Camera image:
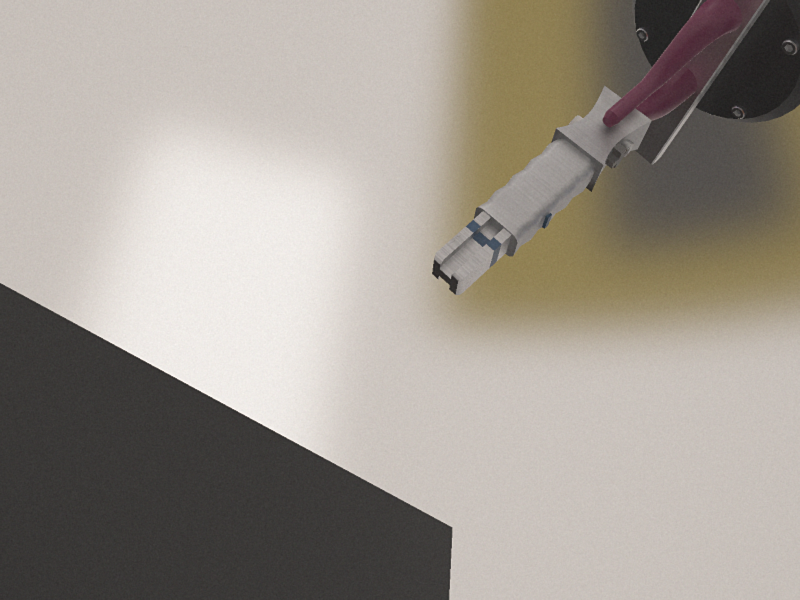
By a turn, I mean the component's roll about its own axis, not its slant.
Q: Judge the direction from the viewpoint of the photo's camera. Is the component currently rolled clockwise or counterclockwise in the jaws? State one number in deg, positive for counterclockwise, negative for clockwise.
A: 4
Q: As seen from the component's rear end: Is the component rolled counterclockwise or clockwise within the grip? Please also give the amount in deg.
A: Clockwise, 4°
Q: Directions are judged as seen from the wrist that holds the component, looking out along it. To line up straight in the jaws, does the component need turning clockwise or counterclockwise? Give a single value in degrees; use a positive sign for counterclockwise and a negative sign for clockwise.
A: 4
